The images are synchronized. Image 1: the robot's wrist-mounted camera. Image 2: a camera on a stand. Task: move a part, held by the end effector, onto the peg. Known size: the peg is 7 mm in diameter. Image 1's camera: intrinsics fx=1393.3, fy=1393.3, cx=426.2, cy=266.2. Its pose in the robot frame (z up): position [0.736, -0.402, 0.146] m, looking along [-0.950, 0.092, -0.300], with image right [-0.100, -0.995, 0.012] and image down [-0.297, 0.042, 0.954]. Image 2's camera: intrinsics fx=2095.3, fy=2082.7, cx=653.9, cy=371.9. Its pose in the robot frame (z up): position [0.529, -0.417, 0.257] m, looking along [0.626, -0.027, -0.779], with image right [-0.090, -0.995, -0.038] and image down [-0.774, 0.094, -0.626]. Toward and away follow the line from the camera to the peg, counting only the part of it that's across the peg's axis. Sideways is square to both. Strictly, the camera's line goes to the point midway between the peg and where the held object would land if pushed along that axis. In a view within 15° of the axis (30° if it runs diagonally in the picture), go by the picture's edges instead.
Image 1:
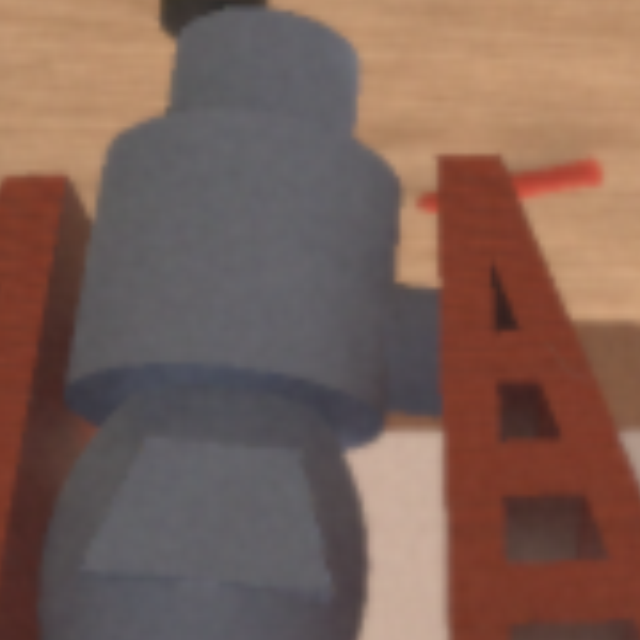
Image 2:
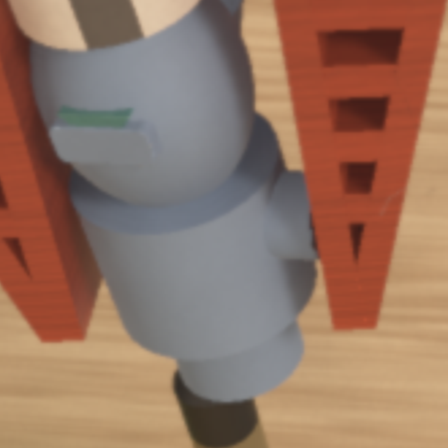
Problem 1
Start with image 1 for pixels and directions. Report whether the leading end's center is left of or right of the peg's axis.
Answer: right
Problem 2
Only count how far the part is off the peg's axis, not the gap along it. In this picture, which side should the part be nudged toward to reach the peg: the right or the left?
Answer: It should be nudged toward the left.
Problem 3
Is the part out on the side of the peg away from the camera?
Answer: No
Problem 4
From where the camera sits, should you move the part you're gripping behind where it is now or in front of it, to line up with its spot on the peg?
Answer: Behind
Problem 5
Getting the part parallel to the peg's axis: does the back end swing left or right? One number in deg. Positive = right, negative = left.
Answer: 5
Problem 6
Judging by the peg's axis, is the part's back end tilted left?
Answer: yes
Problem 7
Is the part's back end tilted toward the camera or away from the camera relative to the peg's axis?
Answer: toward
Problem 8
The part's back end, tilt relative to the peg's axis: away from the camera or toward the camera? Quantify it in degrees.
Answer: toward, 5°
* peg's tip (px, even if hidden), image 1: (212, 47)
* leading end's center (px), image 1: (269, 56)
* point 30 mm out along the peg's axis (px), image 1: (195, 520)
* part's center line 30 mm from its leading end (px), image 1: (213, 523)
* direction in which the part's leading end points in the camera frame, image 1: [0.06, -0.92, 0.39]
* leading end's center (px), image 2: (242, 358)
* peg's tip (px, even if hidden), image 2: (205, 367)
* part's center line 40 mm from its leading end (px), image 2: (119, 10)
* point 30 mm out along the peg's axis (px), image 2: (131, 141)
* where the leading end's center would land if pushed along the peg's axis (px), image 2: (244, 363)
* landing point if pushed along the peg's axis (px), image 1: (269, 44)
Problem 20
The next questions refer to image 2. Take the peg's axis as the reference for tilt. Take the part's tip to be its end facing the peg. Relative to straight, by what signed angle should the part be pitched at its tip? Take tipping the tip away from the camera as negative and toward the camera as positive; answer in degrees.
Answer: -7°
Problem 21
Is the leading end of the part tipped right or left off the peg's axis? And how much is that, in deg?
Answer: right, 2°
